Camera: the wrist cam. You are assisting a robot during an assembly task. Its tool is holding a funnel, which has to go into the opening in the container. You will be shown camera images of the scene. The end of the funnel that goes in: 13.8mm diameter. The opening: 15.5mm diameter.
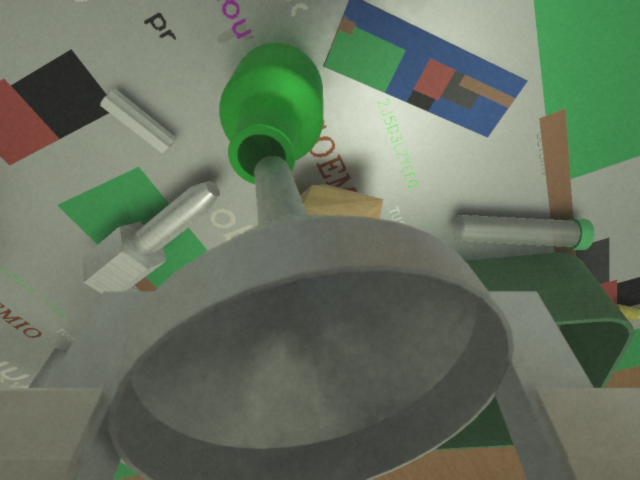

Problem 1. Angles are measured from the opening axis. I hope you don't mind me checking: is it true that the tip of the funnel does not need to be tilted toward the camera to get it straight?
No
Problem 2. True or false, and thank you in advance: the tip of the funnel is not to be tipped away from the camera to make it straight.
True
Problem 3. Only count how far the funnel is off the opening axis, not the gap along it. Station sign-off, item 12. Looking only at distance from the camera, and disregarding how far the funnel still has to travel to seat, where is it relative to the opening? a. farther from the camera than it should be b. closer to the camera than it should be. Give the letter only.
a
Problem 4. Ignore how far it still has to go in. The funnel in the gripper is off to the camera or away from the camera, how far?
Away from the camera, 2.6 mm.
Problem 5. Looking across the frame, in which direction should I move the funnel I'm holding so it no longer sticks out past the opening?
To the left.
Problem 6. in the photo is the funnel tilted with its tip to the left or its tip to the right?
left
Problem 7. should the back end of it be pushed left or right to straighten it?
left
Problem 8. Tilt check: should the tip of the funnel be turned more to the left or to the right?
right
